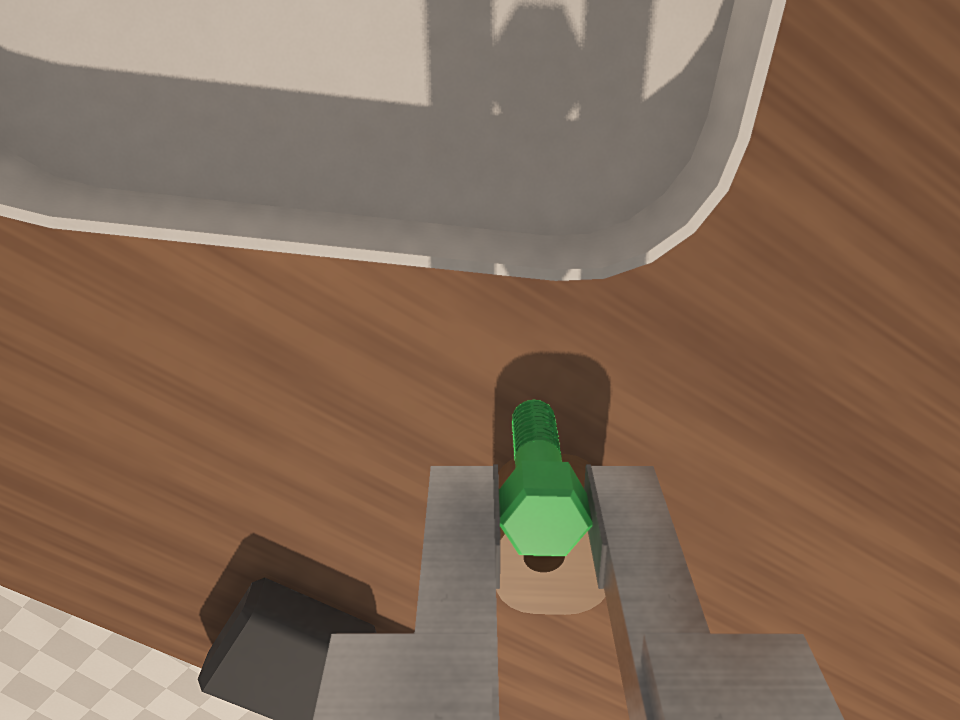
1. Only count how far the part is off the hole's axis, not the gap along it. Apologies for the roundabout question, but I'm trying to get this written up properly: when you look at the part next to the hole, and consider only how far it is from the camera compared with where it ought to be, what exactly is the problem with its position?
It's too close to the camera
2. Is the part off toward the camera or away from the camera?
toward the camera
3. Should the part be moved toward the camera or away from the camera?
away from the camera
